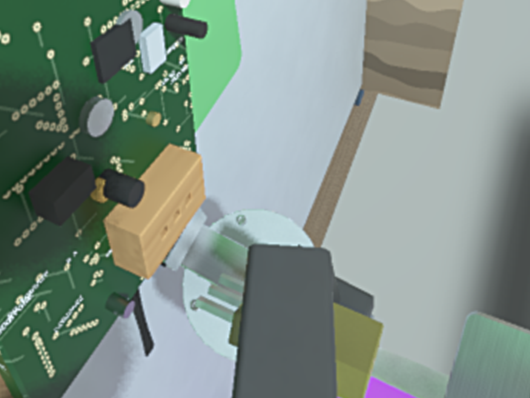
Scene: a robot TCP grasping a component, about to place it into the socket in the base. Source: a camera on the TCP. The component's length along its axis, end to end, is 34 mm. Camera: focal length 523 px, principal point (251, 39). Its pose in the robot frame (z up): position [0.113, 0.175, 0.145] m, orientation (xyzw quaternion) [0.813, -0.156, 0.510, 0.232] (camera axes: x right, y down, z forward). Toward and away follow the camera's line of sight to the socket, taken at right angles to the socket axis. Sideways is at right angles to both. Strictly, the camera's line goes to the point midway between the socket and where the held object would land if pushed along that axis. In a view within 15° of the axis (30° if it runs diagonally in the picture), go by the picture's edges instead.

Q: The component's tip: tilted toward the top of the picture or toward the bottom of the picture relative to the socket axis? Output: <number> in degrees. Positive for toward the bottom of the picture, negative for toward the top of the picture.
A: 0
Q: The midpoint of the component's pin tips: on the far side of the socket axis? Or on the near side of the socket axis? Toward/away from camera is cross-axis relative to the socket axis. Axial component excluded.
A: near side
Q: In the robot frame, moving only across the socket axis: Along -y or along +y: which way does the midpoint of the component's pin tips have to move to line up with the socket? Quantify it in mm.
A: 0 mm
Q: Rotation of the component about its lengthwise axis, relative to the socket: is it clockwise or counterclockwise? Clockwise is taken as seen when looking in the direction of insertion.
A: clockwise
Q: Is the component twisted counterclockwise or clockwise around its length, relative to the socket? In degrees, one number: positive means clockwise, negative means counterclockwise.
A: +29
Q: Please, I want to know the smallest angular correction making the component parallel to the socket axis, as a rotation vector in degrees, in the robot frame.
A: [0, 0, 0]
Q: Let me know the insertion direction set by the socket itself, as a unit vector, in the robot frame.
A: [0.00, 0.00, -1.00]
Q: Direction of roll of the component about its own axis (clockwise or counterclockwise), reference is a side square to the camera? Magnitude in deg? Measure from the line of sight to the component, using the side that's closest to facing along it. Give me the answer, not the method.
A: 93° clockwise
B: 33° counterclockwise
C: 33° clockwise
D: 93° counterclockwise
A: B
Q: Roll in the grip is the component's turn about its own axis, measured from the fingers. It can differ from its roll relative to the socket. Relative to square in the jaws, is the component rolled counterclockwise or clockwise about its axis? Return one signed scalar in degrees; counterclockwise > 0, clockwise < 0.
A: -29
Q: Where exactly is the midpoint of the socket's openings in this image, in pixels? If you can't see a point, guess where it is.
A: (177, 215)
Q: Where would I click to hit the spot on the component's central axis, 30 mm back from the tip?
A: (354, 354)
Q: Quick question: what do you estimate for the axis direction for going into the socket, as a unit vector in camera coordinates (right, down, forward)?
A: [-0.90, -0.22, 0.37]
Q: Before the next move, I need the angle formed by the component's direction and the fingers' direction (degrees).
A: 70°
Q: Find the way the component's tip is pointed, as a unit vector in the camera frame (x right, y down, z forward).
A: [-0.90, -0.22, 0.37]
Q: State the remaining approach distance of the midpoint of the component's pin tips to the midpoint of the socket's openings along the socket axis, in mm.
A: 16 mm
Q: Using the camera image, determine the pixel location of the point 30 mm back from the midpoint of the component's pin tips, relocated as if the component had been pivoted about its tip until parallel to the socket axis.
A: (354, 354)
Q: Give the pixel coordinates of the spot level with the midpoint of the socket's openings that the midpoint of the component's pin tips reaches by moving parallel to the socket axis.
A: (146, 259)
